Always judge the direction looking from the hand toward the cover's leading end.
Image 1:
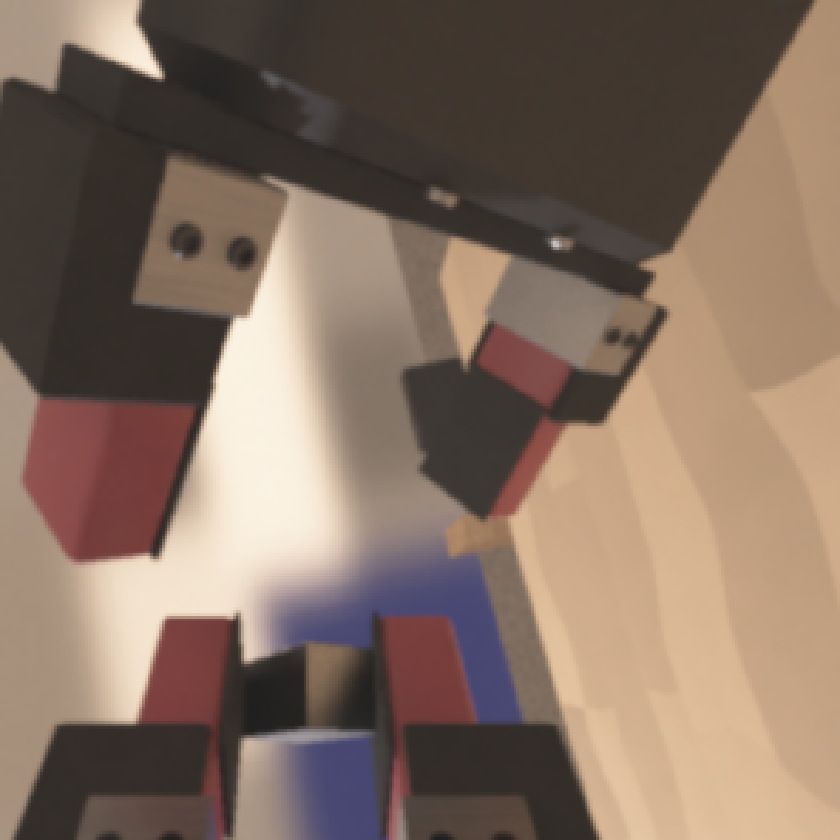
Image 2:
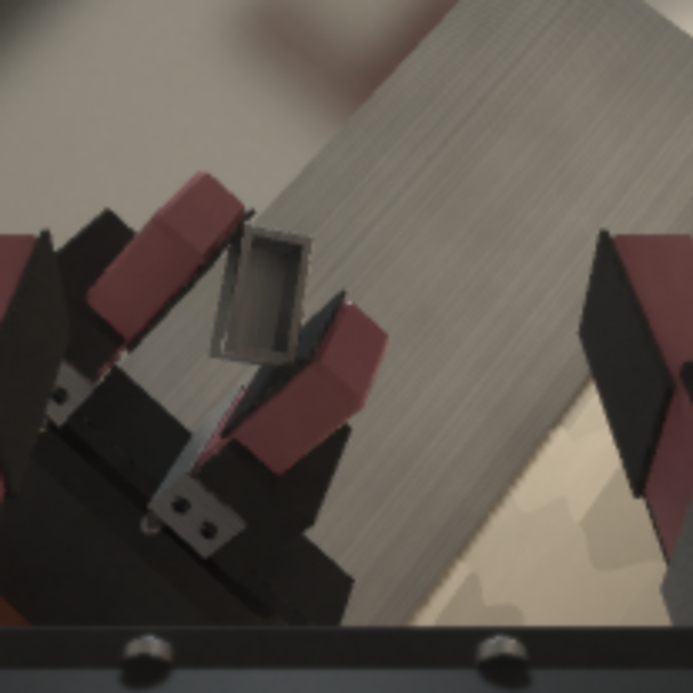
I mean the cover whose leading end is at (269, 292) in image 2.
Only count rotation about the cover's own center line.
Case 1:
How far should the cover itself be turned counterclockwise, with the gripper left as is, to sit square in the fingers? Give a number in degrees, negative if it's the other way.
31
